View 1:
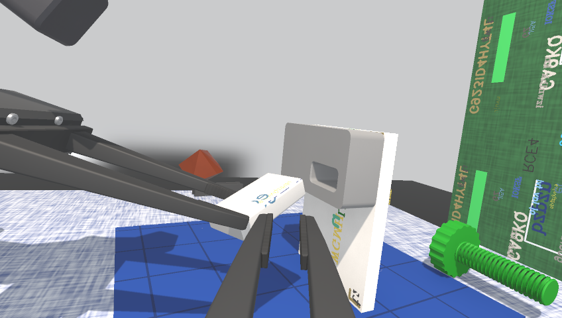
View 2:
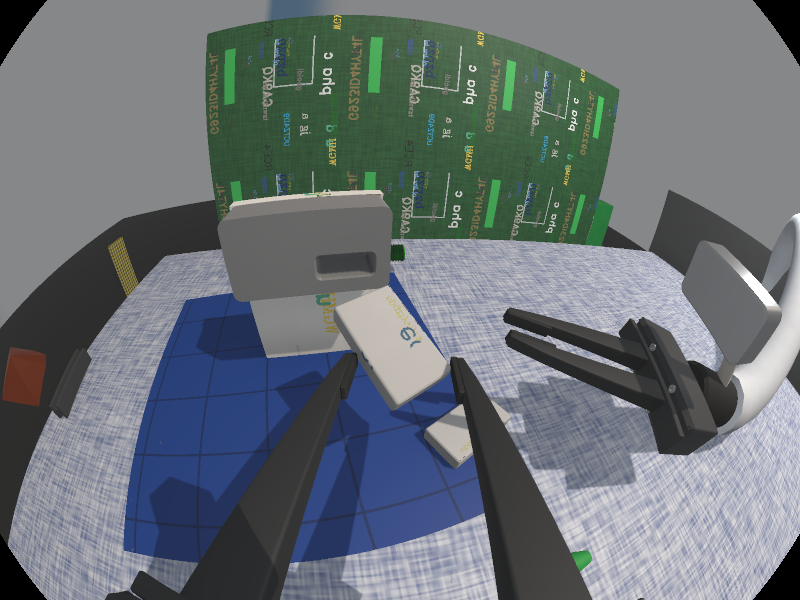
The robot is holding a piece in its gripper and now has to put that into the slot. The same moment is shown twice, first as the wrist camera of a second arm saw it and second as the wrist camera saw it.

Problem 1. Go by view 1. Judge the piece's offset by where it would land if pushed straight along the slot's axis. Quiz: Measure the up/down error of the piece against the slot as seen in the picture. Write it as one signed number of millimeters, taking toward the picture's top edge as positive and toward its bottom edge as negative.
-4.7 mm
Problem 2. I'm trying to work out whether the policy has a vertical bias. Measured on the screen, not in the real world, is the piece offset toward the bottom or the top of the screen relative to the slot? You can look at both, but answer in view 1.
Bottom
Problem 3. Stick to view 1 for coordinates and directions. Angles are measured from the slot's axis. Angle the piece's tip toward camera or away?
toward
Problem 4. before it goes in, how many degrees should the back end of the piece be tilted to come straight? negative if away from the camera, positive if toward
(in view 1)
-19°
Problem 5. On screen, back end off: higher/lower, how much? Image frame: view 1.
Lower, 25°
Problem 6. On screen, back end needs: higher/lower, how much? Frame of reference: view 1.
Higher, 25°
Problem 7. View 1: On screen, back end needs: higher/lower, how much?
Higher, 25°
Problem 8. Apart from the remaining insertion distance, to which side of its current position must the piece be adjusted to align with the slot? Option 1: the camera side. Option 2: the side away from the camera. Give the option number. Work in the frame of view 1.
2
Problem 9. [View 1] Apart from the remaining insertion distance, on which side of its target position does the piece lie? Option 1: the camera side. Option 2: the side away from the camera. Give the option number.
1
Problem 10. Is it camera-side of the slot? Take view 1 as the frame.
Yes.
